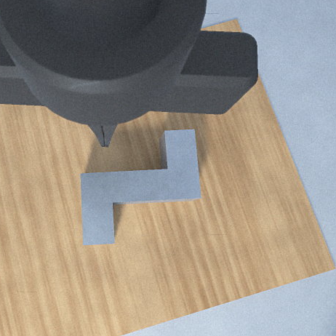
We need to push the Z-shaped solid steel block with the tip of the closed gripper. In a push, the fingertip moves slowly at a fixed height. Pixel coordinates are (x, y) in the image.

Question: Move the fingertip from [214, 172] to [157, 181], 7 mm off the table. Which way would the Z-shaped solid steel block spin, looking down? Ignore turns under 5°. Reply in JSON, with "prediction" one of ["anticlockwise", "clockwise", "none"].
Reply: {"prediction": "none"}

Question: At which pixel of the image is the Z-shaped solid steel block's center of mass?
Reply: [138, 187]
